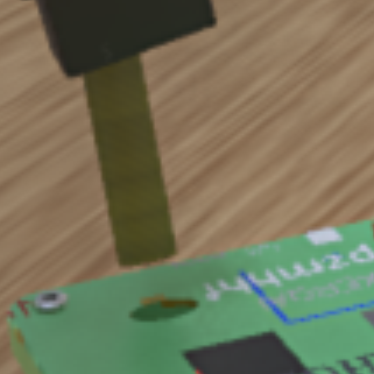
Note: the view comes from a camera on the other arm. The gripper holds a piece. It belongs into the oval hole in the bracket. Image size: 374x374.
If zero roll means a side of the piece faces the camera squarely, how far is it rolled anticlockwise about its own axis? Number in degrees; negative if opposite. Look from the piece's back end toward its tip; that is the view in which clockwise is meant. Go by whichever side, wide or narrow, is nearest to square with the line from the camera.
18
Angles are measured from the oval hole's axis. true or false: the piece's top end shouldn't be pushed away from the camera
true
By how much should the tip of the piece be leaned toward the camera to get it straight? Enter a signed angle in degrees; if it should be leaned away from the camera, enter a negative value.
-14°
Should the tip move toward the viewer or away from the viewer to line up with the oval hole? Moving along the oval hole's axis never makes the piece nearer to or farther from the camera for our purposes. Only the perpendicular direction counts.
toward
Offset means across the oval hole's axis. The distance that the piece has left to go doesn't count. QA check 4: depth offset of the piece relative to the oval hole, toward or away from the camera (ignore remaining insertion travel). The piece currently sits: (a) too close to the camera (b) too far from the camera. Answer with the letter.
b
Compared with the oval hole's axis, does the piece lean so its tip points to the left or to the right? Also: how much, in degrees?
5 deg right
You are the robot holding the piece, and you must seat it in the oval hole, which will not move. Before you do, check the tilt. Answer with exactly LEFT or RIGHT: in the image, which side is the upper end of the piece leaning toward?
LEFT
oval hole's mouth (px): [164, 309]
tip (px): [148, 260]
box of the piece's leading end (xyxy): [118, 253, 177, 267]
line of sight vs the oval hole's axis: 65 deg
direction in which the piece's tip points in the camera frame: [0.17, 0.97, 0.17]
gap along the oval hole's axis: 4.8 mm
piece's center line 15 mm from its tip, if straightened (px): [136, 146]
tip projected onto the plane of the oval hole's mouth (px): [152, 295]
